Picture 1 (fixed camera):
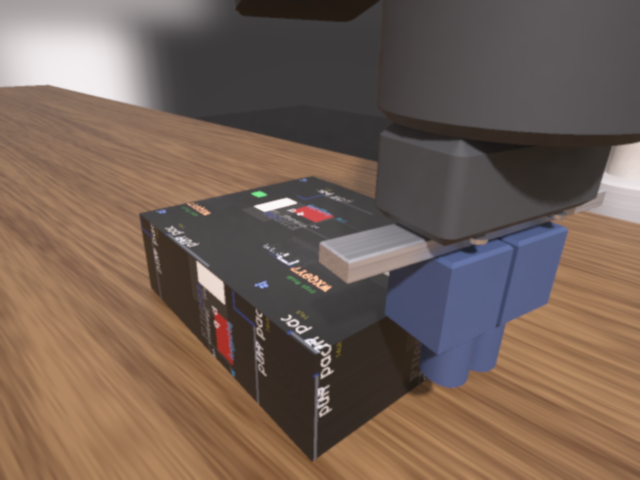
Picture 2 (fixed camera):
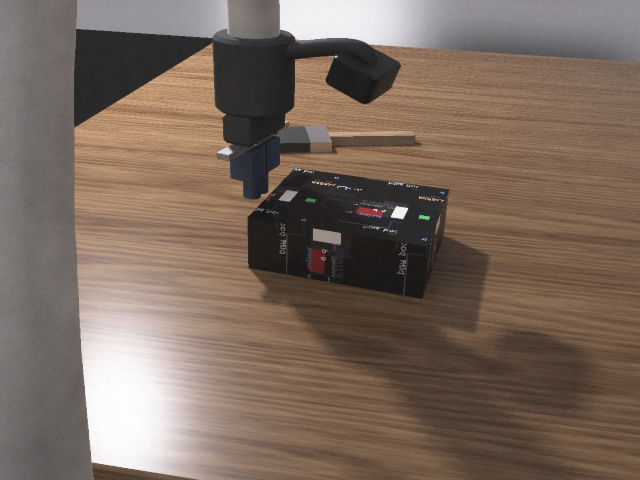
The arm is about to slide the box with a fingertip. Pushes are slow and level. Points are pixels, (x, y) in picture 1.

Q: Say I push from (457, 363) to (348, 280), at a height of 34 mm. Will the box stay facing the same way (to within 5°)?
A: Yes.
